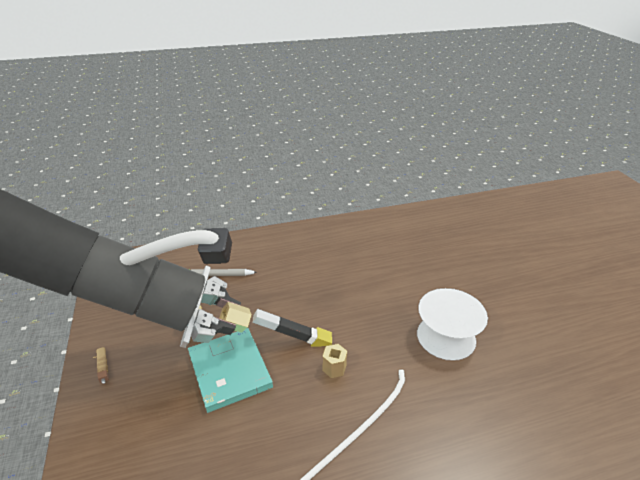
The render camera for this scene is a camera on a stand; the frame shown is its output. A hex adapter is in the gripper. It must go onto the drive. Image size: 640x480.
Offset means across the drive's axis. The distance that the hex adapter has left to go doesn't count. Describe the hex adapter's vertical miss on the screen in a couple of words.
Too far down
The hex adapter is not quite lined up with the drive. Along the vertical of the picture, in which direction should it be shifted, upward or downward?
Upward
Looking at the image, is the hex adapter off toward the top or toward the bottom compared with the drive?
It's off toward the bottom of the image.
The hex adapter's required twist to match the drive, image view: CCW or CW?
CCW
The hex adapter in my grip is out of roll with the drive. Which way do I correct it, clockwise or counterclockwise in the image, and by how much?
Counterclockwise, by 8°.
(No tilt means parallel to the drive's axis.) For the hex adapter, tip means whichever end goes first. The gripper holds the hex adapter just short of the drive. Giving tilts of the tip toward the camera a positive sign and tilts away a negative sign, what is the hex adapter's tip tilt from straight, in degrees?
-6°
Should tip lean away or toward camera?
toward
